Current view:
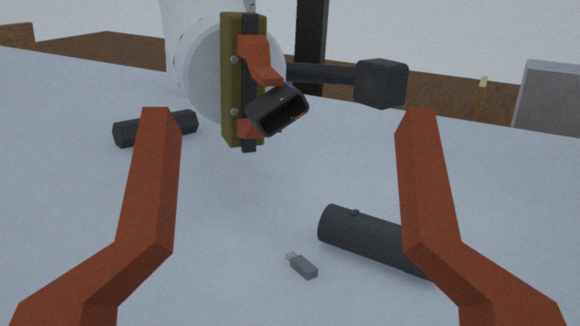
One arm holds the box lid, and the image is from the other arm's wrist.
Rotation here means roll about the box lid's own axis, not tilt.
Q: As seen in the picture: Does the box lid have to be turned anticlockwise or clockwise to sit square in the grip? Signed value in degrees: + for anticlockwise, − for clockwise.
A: -30.8
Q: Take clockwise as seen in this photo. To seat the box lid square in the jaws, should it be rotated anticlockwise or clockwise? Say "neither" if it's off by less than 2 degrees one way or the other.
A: clockwise
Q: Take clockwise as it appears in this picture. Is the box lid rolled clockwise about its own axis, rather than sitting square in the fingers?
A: no
